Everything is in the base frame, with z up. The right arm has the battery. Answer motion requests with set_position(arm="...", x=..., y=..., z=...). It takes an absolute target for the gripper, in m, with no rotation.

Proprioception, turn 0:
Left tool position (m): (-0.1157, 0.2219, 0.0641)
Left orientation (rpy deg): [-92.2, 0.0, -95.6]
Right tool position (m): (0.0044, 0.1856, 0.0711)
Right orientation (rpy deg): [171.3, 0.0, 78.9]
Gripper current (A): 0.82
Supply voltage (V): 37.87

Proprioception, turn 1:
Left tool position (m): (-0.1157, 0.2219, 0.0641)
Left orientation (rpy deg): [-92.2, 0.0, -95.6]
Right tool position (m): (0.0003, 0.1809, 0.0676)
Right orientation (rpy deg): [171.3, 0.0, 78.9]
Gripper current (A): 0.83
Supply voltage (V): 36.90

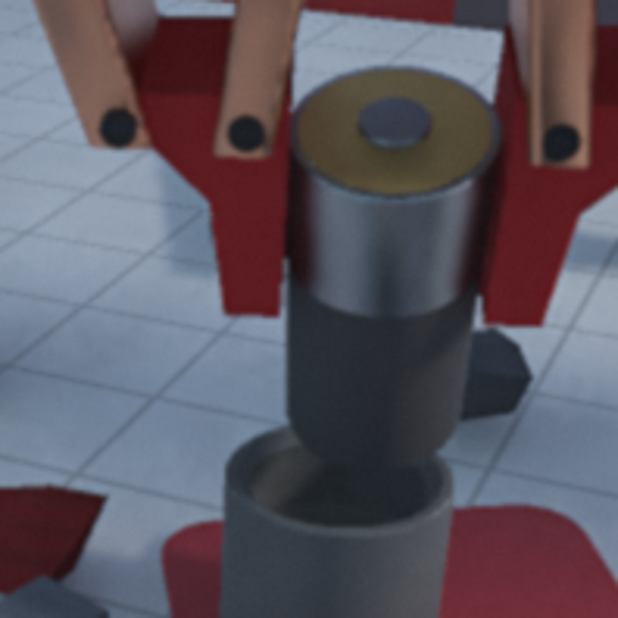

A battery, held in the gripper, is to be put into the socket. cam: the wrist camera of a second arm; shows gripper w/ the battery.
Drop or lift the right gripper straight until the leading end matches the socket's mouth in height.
set_position(arm="right", x=0.0003, y=0.1809, z=0.0571)
